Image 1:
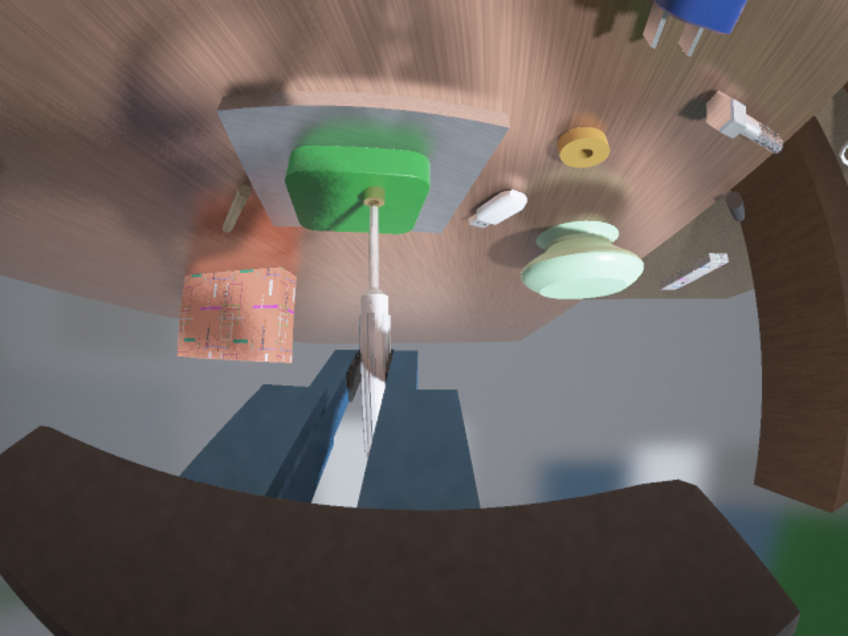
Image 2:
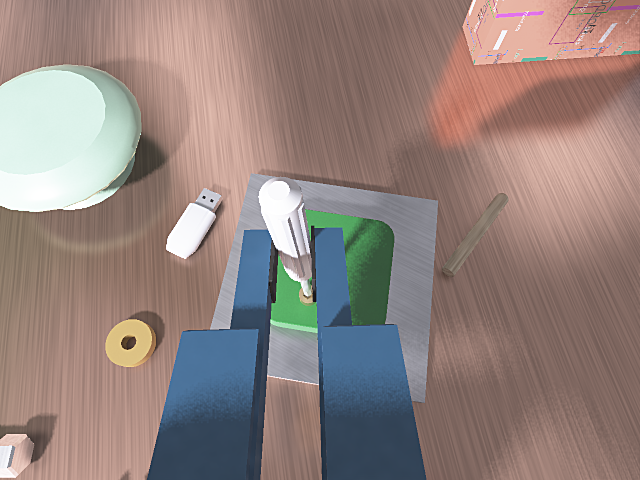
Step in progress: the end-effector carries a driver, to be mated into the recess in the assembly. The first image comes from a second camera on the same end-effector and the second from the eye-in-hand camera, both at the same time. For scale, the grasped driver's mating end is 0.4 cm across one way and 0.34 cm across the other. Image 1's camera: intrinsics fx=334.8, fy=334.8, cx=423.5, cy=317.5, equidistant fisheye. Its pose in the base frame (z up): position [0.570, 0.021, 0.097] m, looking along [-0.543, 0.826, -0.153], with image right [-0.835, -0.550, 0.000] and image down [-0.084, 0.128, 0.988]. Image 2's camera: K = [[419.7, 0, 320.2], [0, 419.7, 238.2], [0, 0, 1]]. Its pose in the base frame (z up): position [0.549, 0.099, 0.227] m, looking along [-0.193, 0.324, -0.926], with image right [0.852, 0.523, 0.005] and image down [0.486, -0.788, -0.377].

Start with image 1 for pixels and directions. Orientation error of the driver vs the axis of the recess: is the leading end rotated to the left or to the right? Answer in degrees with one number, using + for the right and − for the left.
-2.6
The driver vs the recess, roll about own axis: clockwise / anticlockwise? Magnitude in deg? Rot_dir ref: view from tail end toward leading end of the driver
Unclear from this view: probably between 5.0° clockwise and 24.0° anticlockwise. I'd look again from closer, or from another side.
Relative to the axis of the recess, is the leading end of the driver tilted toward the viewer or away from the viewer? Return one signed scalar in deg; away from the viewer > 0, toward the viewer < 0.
+1.3
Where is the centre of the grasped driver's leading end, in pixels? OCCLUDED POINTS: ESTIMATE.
(373, 207)
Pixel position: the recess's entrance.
(374, 202)
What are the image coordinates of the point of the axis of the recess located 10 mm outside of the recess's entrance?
(372, 223)
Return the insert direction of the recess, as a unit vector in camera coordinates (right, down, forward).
[0.00, -0.99, 0.15]
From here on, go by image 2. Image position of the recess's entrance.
(308, 294)
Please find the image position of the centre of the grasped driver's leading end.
(308, 292)
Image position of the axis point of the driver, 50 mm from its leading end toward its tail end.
(298, 259)
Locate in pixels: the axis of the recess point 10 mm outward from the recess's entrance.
(307, 288)
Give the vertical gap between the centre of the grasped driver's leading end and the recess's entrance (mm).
2.5 mm
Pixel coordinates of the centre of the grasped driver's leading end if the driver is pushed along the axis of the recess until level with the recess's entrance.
(308, 293)
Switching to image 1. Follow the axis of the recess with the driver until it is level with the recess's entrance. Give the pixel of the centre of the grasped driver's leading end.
(374, 202)
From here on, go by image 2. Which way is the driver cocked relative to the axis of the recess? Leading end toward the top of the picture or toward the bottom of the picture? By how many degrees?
up, 0.9°
